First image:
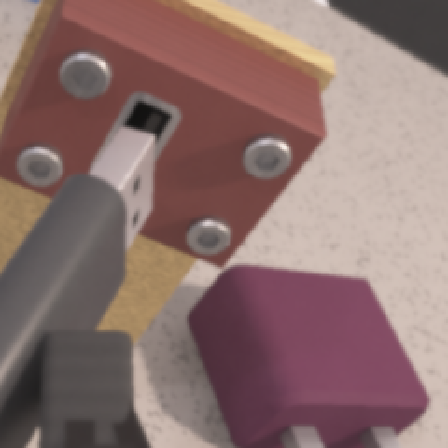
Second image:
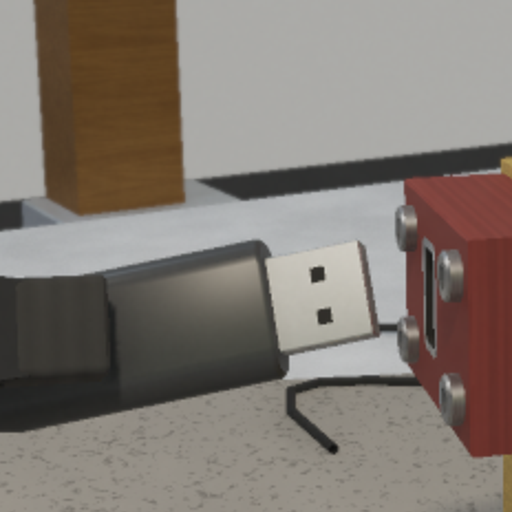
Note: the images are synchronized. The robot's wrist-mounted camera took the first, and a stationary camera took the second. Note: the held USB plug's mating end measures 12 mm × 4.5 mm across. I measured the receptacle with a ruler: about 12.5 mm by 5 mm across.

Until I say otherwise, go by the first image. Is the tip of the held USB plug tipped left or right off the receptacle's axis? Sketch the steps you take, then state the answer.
Tip at (137, 168)
30 mm back along its center line: (25, 342)
If it were straight, that would be at (120, 347)
The difference has a component of 96.3 px left
At about 9.69 px/mm, that's 96.3 / 9.69 = 9.9 mm
Its back end leans asin(9.9 / 30) = 19° that way, so its tip points right
=> Right

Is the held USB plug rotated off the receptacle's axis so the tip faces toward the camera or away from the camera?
Toward

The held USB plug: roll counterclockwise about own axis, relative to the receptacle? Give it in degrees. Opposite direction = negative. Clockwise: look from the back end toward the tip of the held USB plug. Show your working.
Across its tip, its midline runs from (120, 164) to (154, 173)
Matched to the receptacle, that would run from (122, 158) to (152, 178)
So it's rolled about 24° counterclockwise
=> 24

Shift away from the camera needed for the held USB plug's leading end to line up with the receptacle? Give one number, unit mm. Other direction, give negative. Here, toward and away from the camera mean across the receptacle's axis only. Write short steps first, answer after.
The first image: tip at (137, 168), receptacle at (134, 143)
The second image: tip at (369, 288), receptacle at (429, 297)
Let g be the gap along the axis, d the offset away from the first image's camera, and s the offset to the right in the first image
s ≈ 0.7 mm
In the first image it looks 3.0 mm out along the axis: 0.57 g + 0.82 d = 3.0
In the second image it looks 7.3 mm out along the axis: 0.98 g - 0.02 d - 0.2 s = 7.3
Solving: g = 7.6 mm, d = -1.6 mm
=> 1.6
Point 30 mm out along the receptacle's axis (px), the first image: (118, 305)
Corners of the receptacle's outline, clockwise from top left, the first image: (138, 98), (173, 114), (130, 185), (97, 171)
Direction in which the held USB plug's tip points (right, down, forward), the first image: [0.42, -0.72, 0.55]
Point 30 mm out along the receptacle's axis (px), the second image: (184, 317)
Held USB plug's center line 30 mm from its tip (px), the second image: (132, 336)
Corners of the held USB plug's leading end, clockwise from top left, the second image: (358, 238), (365, 244), (381, 337), (374, 333)
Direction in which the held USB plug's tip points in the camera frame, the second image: [0.98, -0.20, 0.01]
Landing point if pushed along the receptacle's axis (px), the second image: (429, 283)
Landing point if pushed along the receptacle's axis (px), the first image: (140, 133)

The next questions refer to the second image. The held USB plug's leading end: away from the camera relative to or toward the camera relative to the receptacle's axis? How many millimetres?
Toward, 0.5 mm
